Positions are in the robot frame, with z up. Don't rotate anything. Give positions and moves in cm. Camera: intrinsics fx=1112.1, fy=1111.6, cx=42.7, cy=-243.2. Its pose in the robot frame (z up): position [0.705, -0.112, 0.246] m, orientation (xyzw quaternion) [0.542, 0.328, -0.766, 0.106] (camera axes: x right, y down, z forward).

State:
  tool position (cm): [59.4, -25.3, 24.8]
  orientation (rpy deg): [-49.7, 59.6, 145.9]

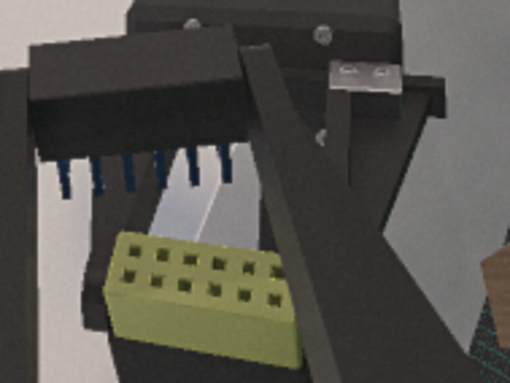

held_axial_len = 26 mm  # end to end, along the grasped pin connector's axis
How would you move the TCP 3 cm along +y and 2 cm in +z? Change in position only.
[0.0, 3.0, 2.0]
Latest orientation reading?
[-49.7, 59.6, 145.9]
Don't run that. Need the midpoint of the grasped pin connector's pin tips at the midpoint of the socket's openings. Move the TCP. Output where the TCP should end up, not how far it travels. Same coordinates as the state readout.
[59.1, -27.7, 23.2]
